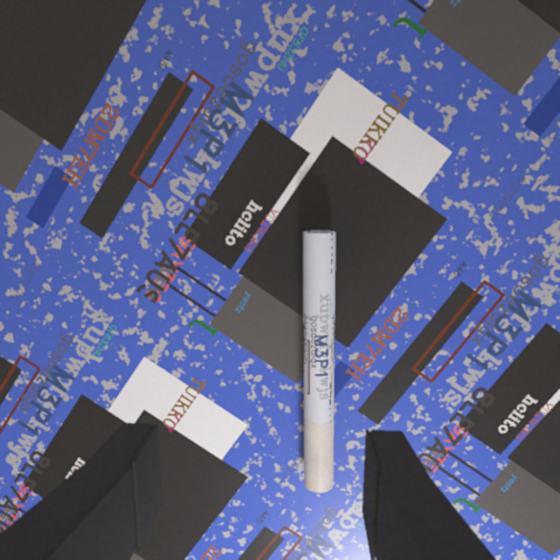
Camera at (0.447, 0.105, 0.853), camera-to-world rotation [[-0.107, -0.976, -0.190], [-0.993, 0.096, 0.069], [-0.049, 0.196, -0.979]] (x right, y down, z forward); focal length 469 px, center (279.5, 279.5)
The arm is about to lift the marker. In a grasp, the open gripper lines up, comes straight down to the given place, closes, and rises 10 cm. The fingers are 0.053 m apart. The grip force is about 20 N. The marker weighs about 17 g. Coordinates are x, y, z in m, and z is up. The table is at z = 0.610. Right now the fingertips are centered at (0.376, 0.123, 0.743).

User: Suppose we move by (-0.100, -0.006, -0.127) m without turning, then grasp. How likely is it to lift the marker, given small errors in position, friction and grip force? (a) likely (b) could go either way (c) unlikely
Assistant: b
